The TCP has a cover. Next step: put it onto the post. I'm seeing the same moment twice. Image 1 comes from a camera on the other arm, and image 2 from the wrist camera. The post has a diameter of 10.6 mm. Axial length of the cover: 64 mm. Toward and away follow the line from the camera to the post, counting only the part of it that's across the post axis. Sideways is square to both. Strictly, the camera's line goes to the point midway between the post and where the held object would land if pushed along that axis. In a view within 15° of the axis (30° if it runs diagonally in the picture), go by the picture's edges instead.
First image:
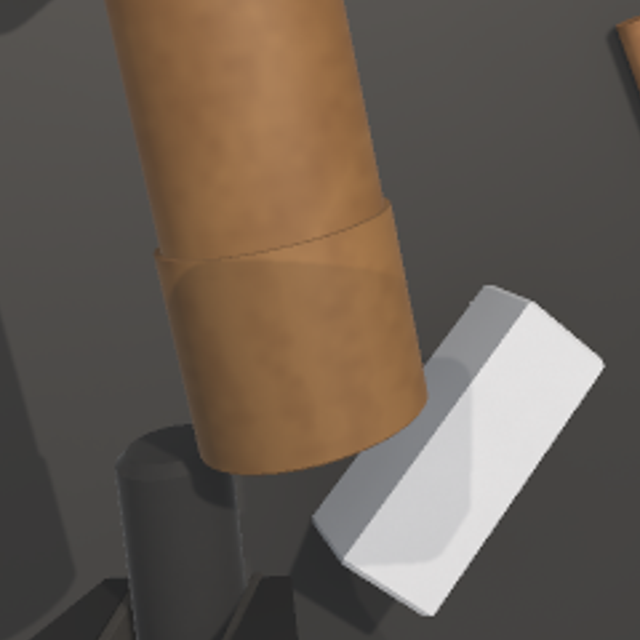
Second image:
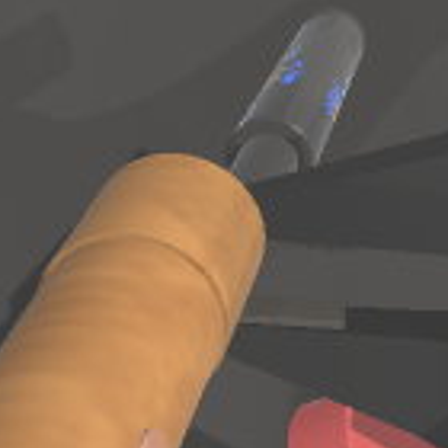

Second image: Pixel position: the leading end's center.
(179, 231)
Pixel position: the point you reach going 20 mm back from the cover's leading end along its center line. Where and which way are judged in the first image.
(275, 224)
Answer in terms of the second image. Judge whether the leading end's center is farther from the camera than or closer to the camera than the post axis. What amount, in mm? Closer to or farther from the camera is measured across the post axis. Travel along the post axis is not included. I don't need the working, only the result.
12 mm closer
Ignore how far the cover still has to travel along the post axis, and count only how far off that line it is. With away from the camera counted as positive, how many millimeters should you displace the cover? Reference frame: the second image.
12 mm
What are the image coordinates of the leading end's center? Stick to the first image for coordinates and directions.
(317, 421)
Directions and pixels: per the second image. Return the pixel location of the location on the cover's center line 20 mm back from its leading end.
(130, 321)
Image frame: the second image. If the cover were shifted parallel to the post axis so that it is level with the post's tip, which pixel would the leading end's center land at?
(181, 227)
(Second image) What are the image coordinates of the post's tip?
(180, 330)
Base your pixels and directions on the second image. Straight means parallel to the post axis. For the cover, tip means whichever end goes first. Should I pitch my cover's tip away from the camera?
Yes.
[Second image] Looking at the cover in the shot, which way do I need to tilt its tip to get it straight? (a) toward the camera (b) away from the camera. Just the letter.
b
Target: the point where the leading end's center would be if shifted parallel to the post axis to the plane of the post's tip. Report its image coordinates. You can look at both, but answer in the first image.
(318, 435)
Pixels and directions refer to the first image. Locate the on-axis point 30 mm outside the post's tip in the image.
(137, 139)
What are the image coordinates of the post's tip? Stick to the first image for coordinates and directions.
(172, 443)
